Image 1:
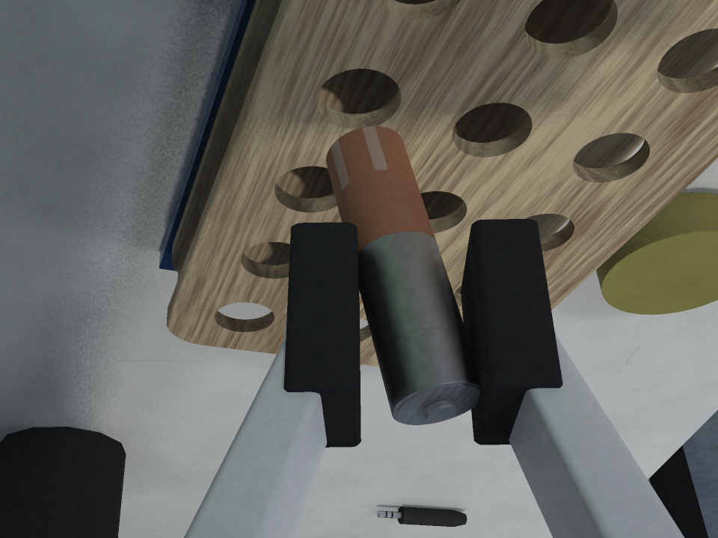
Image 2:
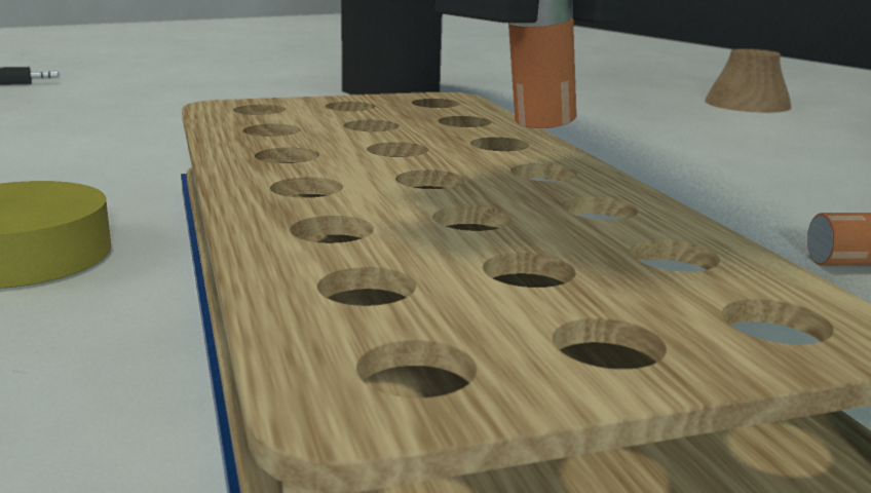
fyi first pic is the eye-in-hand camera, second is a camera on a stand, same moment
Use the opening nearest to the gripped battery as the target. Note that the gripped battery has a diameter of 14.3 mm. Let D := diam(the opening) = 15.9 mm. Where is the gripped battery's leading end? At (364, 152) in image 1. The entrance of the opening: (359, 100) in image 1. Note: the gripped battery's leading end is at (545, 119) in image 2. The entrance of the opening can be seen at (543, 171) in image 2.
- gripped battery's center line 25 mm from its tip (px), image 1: (398, 266)
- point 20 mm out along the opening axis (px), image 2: (549, 87)
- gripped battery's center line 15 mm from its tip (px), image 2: (542, 55)
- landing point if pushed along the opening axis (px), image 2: (542, 171)
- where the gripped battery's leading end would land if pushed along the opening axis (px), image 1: (360, 101)

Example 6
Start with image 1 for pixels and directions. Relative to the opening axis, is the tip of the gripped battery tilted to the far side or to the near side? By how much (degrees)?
near side, 0.8°

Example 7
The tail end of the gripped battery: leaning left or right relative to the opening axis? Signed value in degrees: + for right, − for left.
9.3

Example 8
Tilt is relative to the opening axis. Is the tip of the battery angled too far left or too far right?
Too far left
